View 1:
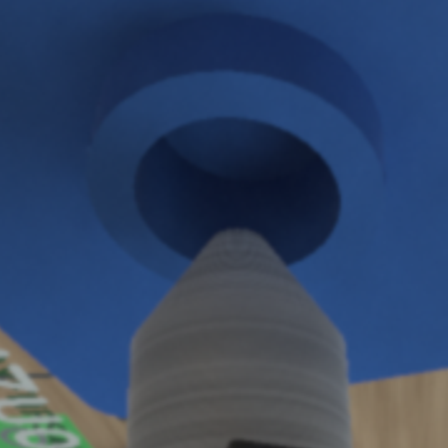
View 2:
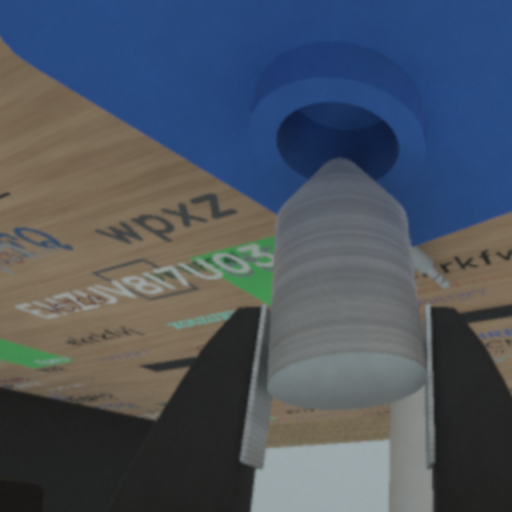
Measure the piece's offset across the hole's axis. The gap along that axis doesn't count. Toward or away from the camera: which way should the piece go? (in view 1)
Toward the camera
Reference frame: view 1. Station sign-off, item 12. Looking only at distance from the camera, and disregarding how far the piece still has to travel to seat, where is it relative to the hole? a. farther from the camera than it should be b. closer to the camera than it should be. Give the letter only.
a
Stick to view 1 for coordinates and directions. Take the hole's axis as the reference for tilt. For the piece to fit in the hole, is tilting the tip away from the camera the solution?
Yes
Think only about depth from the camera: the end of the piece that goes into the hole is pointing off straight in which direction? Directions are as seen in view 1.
Toward the camera
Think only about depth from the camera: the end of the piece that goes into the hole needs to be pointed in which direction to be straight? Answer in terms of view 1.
Away from the camera
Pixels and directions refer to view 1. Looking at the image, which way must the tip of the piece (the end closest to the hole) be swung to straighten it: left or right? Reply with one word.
right
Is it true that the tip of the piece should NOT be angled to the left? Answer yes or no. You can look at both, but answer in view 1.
yes
